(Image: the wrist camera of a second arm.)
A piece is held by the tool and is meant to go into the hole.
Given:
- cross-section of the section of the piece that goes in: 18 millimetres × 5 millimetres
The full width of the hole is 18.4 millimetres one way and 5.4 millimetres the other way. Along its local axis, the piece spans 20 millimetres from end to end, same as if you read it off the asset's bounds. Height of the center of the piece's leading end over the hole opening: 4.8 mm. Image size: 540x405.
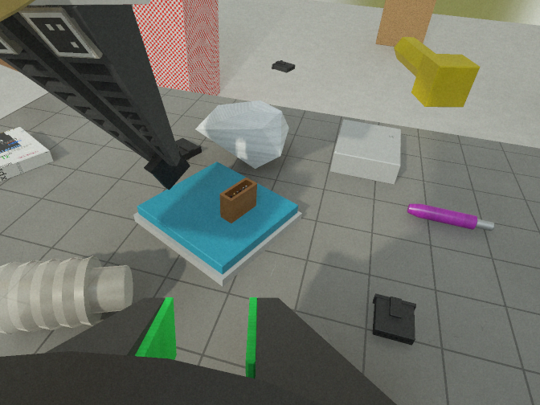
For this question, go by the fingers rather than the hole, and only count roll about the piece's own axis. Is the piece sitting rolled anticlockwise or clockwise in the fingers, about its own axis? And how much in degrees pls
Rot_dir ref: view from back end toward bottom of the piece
clockwise, 20°
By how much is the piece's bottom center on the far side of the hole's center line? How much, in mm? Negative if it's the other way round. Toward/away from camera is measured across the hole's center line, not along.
8
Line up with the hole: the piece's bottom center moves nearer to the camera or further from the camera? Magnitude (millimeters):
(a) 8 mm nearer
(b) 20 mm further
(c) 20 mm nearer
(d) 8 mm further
a
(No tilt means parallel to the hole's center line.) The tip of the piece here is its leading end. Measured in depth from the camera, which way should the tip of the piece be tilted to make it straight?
Toward the camera
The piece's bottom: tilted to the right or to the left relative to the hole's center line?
right
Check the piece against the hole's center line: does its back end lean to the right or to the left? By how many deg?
left, 19°
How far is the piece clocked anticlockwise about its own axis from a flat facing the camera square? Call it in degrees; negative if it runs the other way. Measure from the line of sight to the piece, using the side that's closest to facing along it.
13
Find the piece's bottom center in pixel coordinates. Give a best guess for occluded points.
(177, 176)
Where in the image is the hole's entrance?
(238, 188)
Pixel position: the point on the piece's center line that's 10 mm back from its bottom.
(169, 166)
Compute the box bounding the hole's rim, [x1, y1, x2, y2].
[223, 179, 253, 198]
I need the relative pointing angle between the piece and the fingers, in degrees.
0°
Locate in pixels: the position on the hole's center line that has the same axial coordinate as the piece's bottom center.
(238, 181)
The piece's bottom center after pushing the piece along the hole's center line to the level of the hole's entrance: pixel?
(178, 183)
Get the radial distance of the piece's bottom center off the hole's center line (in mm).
34 mm
